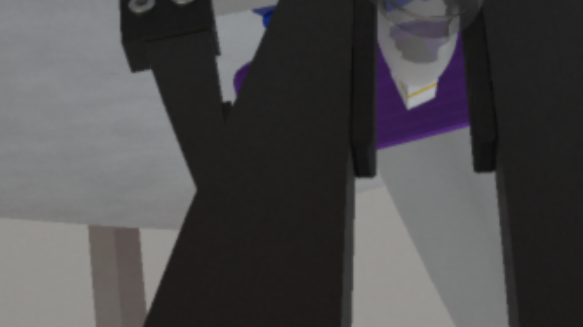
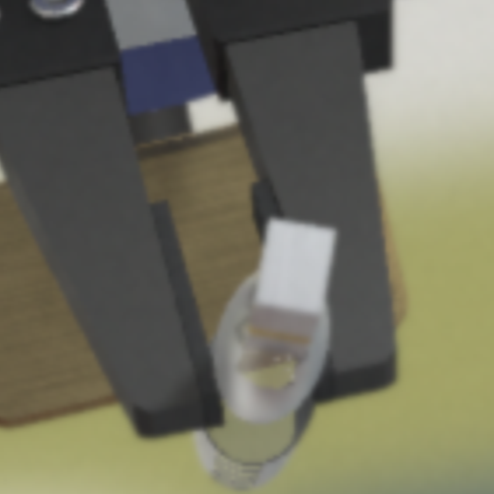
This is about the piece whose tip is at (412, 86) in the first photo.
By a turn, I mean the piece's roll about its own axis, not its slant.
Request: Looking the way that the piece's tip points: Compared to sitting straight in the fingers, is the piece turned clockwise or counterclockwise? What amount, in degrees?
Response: Counterclockwise, 23 degrees
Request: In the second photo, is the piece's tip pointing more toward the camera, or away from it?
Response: Toward
